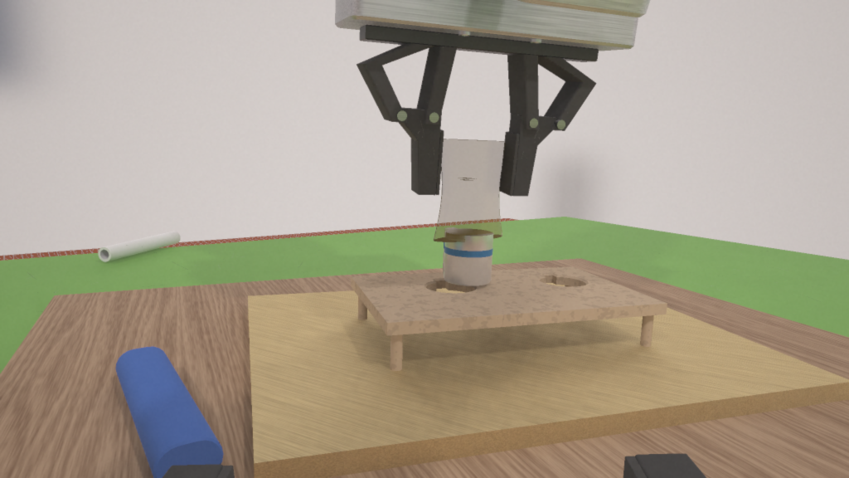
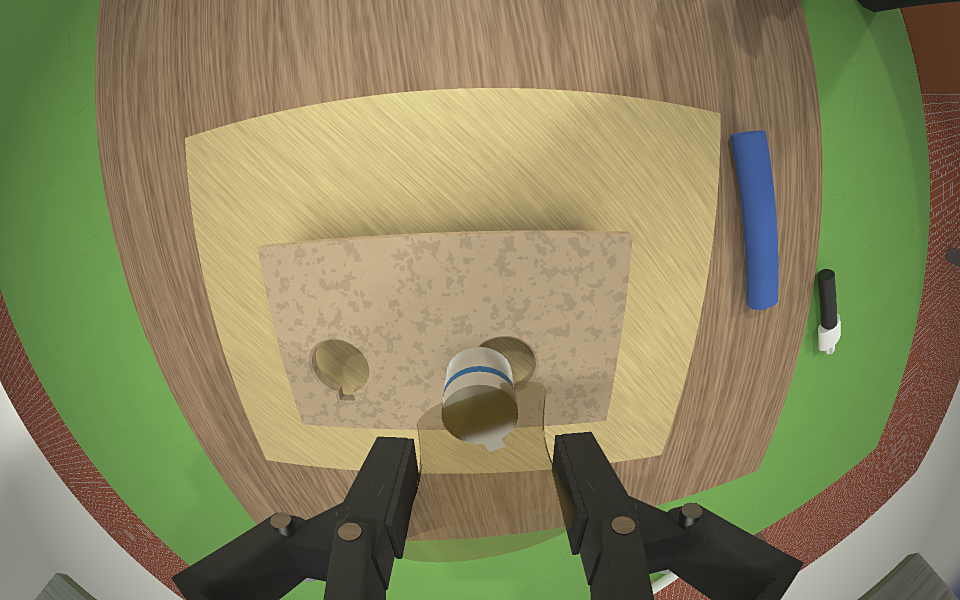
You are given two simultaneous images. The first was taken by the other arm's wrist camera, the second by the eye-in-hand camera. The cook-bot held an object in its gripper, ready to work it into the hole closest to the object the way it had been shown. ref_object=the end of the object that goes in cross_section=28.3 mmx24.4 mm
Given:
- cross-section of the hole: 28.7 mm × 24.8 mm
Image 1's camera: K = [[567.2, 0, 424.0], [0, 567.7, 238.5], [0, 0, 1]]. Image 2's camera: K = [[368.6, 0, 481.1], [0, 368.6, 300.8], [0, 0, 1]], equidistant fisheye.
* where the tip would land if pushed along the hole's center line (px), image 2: [478, 370]
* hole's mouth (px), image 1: [450, 286]
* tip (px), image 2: [479, 374]
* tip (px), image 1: [467, 280]
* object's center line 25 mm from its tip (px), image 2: [479, 416]
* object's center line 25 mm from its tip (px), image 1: [469, 232]
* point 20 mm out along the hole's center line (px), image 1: [452, 247]
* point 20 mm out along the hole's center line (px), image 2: [508, 398]
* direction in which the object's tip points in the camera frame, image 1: [-0.03, 0.99, 0.16]
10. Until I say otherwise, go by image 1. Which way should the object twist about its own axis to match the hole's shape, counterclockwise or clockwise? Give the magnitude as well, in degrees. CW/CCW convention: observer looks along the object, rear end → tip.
20 degrees clockwise
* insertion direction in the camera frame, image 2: [-0.02, -0.36, 0.93]
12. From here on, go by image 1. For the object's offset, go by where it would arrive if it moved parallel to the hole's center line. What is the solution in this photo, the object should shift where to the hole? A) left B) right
A
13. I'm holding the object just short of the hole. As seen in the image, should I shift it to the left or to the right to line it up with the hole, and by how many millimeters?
To the left, 8.3 mm
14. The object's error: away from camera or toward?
Away from the camera.
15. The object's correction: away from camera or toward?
Toward the camera.
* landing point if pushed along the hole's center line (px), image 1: [466, 284]
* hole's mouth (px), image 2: [503, 367]
